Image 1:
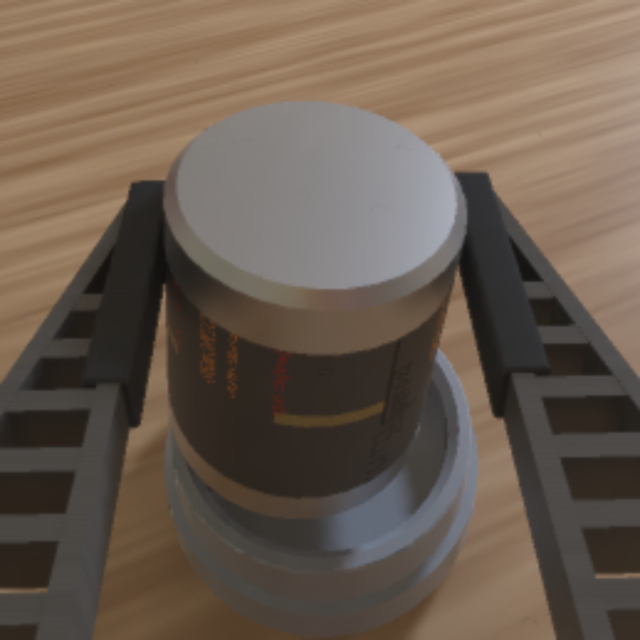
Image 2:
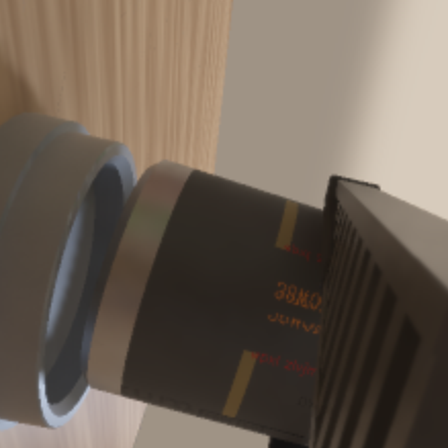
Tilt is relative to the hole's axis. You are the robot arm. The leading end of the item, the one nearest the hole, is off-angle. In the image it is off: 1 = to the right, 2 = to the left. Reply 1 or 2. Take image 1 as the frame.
2
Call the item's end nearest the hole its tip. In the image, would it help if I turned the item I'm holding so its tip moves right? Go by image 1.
Yes
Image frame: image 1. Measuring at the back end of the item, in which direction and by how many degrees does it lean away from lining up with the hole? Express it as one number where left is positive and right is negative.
-5.6°
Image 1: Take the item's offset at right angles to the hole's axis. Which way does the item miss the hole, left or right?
left
